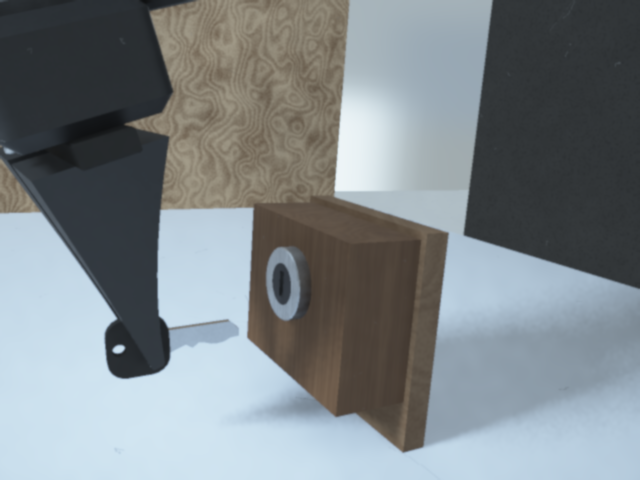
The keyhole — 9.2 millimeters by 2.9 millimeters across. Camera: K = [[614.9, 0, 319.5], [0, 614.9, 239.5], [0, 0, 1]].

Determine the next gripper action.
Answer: Swing the held key's rear end 7.5° to the near side, pivoting on its tip. Shift the held key 14.3 mm toward the top of the picture and 5.4 mm to the near side. Then guide it straight in.
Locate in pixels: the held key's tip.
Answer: (238, 330)
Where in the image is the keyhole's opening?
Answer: (281, 283)
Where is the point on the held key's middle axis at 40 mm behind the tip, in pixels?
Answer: (114, 350)
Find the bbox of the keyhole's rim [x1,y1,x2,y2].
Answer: [278, 269, 284, 297]
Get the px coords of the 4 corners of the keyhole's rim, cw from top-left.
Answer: (280, 269), (284, 272), (282, 297), (278, 295)
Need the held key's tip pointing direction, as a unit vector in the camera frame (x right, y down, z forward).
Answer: [0.92, -0.09, 0.38]
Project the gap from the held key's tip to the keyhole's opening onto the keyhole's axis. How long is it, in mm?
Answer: 15.3 mm
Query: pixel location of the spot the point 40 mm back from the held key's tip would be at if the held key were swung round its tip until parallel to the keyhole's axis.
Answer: (116, 346)
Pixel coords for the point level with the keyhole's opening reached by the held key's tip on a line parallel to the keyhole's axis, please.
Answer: (278, 325)
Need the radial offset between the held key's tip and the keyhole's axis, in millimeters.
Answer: 15.3 mm
